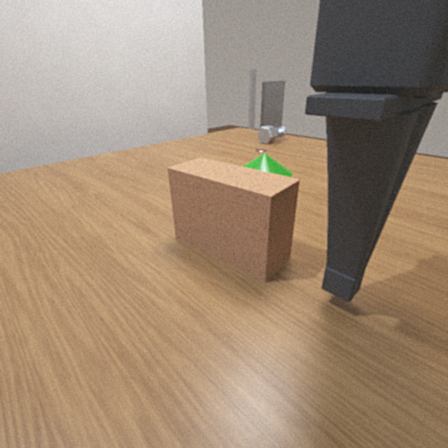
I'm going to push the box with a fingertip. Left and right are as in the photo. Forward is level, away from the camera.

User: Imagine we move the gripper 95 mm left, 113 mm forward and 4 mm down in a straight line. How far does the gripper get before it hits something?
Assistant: About 33 mm
